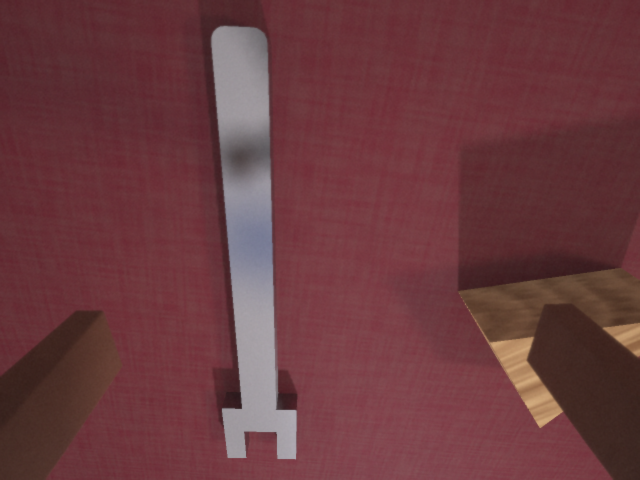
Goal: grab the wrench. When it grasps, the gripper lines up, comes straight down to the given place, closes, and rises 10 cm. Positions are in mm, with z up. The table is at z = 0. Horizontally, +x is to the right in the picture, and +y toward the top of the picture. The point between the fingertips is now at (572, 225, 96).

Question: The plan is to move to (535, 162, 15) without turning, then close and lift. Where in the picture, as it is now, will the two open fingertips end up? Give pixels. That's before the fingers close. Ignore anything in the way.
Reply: (152, 327) and (348, 324)

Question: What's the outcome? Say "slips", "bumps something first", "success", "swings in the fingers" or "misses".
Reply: misses
